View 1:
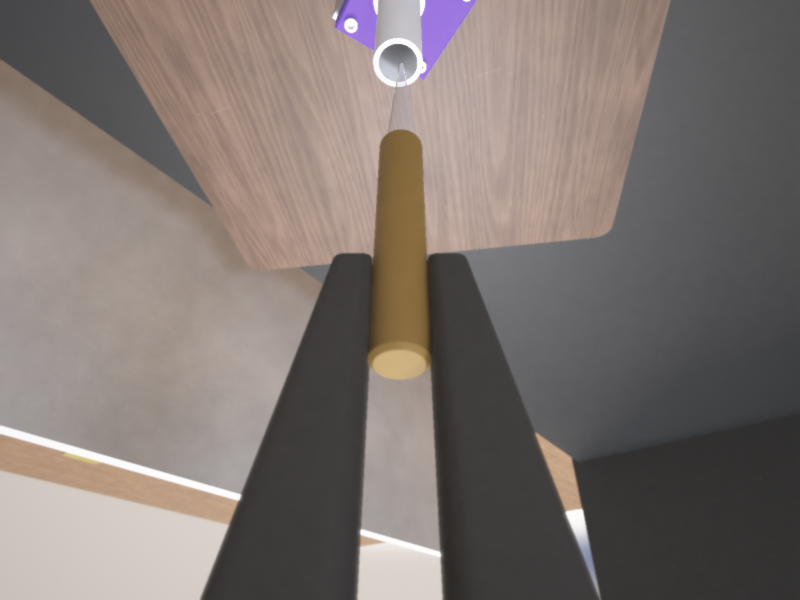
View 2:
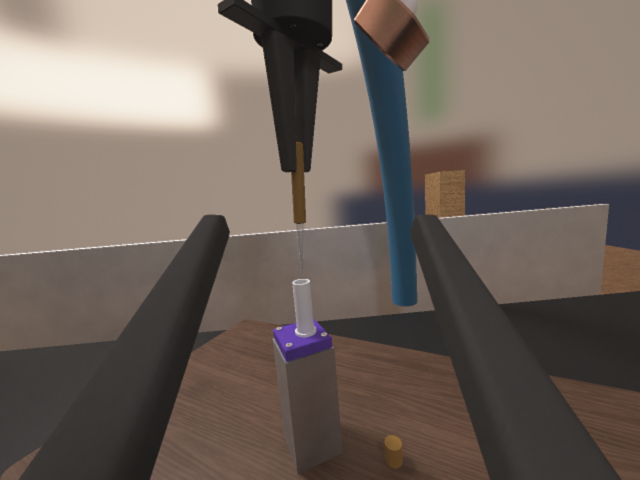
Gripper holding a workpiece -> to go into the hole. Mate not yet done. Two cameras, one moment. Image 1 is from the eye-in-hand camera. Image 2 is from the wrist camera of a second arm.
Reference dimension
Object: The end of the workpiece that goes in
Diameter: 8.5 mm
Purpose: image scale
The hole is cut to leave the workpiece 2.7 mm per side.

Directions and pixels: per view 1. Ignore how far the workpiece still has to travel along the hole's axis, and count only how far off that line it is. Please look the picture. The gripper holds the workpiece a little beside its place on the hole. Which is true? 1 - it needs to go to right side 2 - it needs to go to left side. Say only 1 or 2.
2
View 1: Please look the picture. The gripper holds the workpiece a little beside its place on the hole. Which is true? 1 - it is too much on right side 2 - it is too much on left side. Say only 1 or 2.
1
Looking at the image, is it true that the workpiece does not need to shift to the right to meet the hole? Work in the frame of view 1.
Yes
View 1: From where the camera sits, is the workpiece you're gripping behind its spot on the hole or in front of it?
In front
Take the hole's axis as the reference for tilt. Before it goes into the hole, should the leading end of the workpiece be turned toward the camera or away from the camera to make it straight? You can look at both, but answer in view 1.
toward
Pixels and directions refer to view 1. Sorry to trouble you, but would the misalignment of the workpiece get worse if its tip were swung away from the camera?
Yes
